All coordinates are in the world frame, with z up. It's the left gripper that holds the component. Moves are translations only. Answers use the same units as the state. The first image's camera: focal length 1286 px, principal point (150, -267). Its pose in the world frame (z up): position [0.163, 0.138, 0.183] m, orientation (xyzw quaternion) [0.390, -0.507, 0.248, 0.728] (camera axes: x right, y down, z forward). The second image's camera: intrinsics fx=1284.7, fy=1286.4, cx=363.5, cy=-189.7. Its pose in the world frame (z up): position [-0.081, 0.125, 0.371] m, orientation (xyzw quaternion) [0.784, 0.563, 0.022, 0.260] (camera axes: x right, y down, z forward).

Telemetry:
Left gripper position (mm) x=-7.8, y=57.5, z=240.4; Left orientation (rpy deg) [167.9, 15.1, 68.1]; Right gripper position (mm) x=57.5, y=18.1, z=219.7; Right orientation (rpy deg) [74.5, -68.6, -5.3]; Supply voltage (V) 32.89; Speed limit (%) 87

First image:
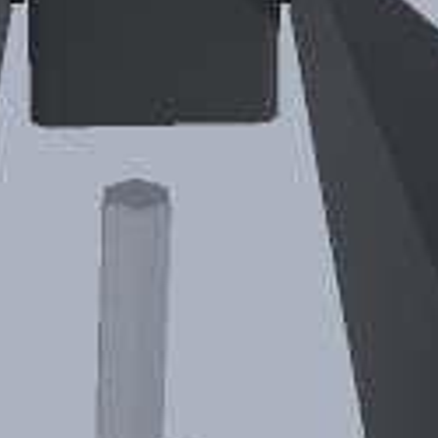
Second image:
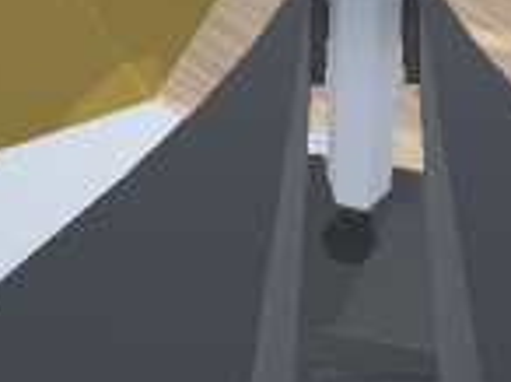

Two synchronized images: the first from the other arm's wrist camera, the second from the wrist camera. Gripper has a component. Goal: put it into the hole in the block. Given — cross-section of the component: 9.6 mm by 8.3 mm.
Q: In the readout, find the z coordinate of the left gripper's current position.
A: 240.4
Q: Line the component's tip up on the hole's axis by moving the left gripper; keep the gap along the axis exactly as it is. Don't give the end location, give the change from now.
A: x=-0.2, y=-1.2, z=0.9
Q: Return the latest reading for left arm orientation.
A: [167.9, 15.1, 68.1]
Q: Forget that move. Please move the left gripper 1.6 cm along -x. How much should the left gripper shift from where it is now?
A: x=-16.0, y=0.0, z=0.0
